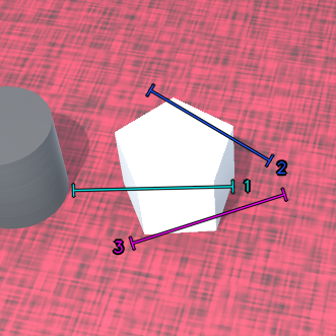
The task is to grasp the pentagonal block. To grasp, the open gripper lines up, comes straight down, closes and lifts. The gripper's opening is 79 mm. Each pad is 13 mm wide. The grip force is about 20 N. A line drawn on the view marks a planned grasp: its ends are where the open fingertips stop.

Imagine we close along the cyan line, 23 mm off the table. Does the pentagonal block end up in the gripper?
Yes.
